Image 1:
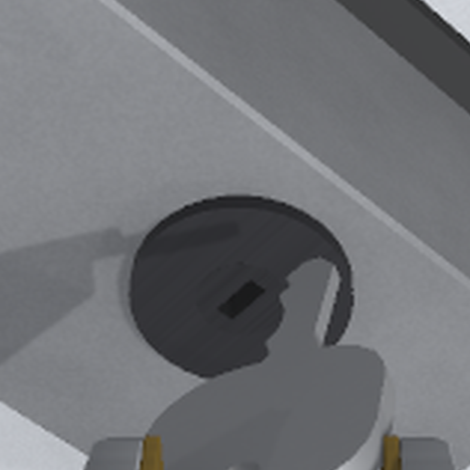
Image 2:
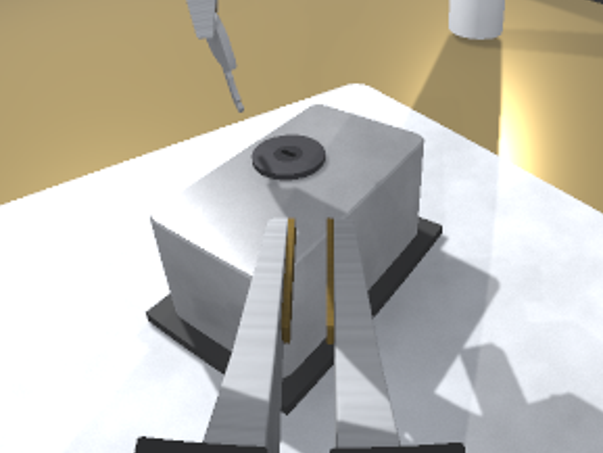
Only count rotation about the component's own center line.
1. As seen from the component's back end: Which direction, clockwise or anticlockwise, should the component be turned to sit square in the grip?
Clockwise
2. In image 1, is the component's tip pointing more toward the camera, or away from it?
Away
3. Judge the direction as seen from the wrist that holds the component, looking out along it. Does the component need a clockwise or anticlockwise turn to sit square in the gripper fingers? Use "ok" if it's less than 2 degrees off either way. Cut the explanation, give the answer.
Clockwise
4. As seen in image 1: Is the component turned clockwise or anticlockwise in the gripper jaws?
Anticlockwise
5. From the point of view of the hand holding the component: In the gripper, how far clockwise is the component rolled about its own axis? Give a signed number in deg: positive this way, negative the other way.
-21
